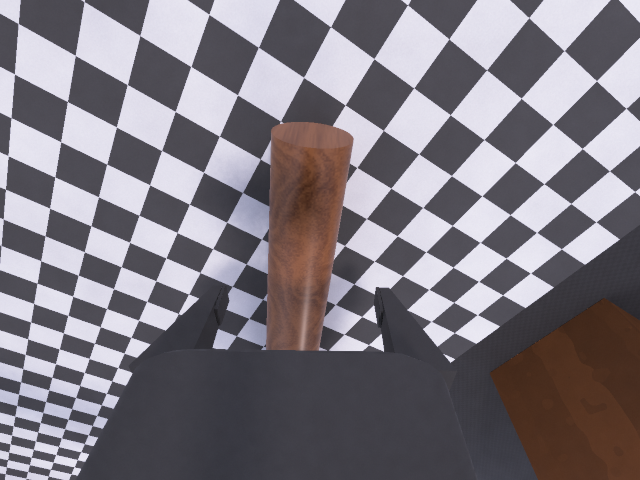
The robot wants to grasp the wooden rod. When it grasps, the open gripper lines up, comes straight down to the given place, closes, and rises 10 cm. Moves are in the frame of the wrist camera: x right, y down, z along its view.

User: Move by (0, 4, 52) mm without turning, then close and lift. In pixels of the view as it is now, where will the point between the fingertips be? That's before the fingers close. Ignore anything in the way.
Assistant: (306, 286)

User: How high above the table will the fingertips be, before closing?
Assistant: 18 mm

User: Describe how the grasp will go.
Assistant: It's held firmly, and lifts cleanly.
